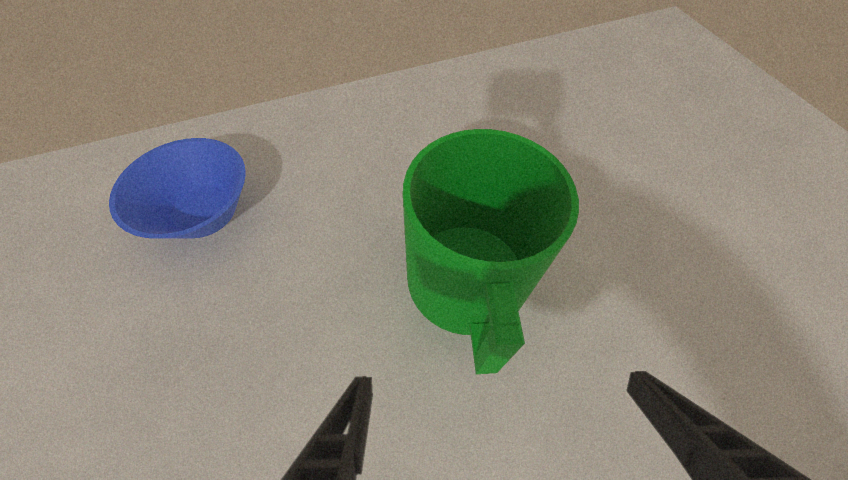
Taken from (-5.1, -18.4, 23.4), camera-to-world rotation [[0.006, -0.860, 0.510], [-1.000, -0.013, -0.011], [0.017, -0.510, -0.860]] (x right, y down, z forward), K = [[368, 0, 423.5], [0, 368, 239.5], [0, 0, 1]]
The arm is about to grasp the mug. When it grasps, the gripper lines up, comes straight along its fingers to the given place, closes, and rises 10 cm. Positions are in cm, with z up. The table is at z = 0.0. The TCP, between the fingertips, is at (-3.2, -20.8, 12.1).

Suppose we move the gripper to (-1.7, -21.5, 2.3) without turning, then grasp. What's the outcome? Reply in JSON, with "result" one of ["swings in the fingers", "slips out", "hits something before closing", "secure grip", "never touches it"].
{"result": "never touches it"}
